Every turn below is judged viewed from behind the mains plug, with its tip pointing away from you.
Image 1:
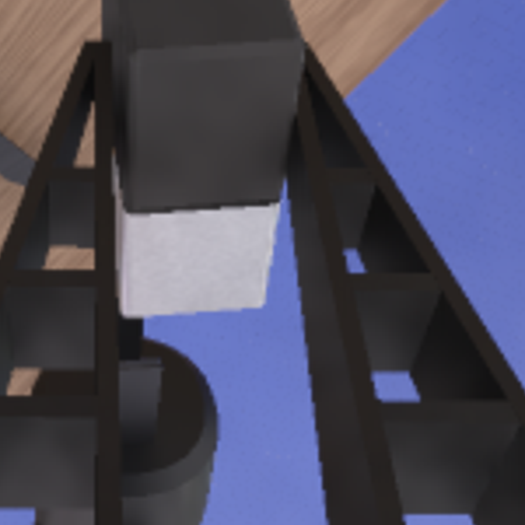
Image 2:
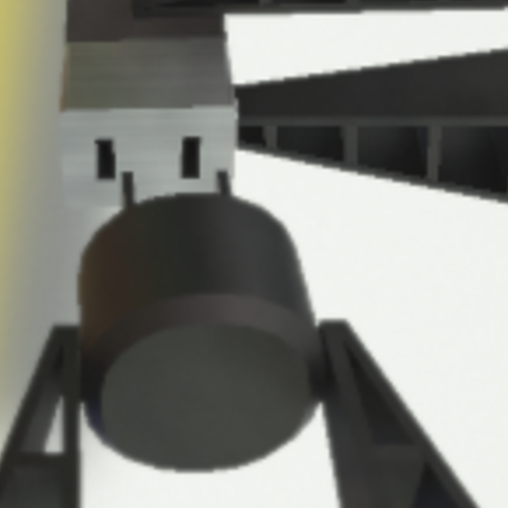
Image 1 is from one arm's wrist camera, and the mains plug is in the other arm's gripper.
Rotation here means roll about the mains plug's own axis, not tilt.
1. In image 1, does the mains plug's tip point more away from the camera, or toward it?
toward

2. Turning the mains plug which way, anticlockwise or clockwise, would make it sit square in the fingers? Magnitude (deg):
0°
